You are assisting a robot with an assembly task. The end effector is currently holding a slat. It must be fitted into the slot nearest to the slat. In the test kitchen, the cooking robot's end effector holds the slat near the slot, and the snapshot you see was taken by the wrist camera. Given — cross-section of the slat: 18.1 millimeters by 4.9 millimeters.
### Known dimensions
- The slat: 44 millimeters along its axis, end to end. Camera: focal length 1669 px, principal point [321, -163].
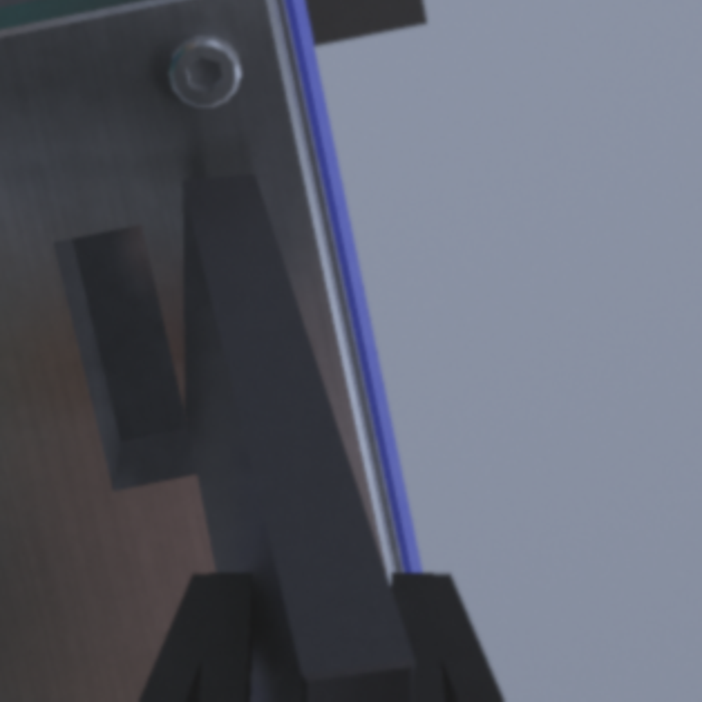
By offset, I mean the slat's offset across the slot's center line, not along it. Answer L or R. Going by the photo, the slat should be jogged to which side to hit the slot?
L
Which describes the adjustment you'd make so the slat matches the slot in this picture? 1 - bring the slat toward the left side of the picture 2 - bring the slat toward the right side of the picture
1
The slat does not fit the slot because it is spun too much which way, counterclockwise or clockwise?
clockwise
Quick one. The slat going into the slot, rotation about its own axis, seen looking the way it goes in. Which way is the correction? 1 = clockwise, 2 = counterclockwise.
2
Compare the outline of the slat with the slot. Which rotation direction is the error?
Clockwise
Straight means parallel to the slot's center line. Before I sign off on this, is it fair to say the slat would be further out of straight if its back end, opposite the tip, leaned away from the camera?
Yes
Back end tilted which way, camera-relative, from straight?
Away from the camera.
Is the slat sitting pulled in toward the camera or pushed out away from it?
Pulled in toward the camera, 6.8 mm.
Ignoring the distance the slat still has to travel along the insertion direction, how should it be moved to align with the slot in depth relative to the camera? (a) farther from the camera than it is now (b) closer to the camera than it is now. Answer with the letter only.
a
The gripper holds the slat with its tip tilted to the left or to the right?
The tip is tilted to the left.
